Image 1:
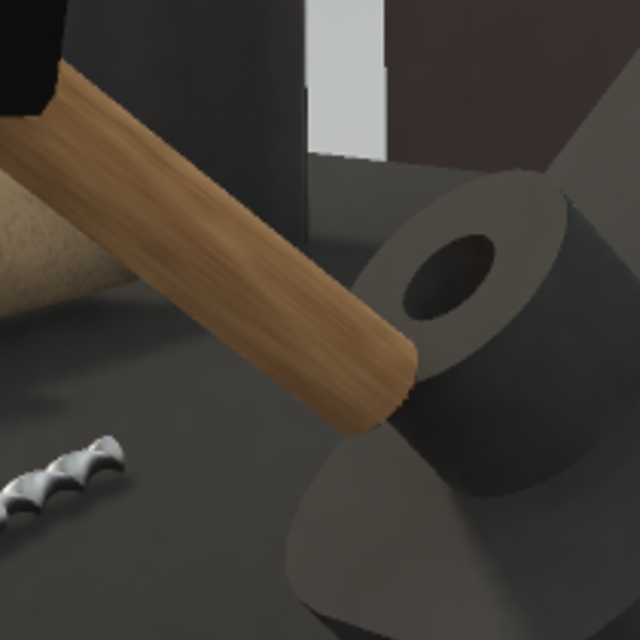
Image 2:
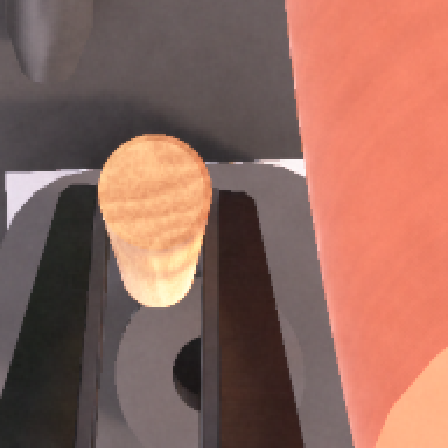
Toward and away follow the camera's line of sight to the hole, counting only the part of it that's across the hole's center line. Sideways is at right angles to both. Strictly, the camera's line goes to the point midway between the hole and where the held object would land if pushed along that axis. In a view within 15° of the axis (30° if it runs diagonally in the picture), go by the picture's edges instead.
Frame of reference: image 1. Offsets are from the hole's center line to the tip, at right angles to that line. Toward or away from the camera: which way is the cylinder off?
Toward the camera

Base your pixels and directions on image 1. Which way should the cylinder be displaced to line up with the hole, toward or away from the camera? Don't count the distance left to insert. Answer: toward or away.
away

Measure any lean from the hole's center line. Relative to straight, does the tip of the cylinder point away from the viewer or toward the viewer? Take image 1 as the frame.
away

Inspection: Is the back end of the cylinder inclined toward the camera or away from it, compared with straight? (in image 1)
The back end is inclined 2° toward the camera.

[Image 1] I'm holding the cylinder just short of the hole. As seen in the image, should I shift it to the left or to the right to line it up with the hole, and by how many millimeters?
To the right, 9.4 mm

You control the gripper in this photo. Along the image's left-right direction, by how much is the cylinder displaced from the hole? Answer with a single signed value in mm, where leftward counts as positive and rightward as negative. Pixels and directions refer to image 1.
+9.4 mm

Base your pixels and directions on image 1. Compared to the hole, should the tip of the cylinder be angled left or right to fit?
Left.

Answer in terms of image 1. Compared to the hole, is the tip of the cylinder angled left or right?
Right.

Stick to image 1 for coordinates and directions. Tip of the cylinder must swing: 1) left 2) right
1
